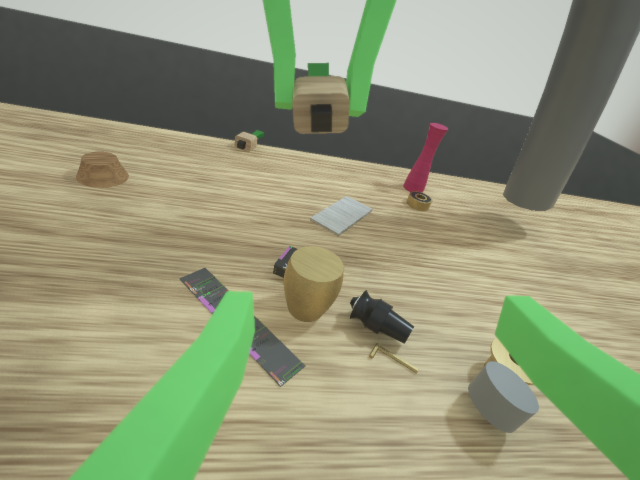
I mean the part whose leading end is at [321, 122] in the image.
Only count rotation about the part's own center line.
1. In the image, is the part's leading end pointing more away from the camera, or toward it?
Toward
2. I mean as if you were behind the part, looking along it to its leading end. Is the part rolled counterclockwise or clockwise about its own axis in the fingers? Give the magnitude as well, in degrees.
Clockwise, 8 deg
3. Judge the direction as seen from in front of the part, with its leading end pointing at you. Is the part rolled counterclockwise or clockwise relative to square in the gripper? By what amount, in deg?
Counterclockwise, 8 deg
